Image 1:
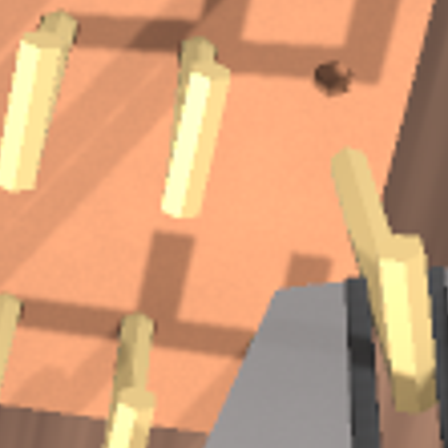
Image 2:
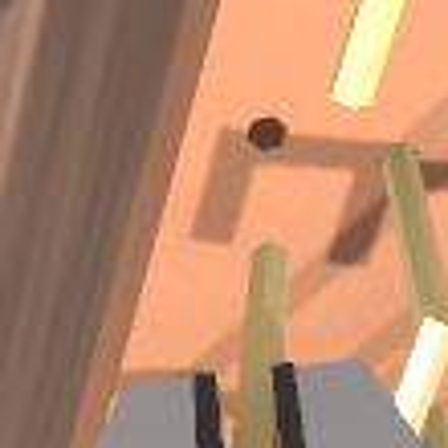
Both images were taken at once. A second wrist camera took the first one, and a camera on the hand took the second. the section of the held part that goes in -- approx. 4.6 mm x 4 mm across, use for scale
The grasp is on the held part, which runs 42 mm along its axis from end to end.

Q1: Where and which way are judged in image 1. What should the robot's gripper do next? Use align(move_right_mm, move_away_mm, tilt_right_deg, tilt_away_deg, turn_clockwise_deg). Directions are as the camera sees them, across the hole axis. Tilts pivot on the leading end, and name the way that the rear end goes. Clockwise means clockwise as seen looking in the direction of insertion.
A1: align(-0.9, 0.9, -6, -2, 19)
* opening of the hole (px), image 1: (332, 79)
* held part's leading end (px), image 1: (347, 163)
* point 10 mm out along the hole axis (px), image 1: (335, 114)
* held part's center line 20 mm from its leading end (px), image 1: (376, 259)
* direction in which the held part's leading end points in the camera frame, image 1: [-0.22, -0.35, 0.91]
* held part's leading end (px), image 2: (270, 256)
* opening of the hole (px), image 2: (267, 133)
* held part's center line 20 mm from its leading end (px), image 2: (260, 368)
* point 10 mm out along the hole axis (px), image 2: (271, 177)
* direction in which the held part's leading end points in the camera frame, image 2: [0.02, -0.43, 0.90]
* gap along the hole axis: 24.6 mm
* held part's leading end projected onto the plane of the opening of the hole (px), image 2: (260, 140)
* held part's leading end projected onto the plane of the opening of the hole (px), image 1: (339, 71)
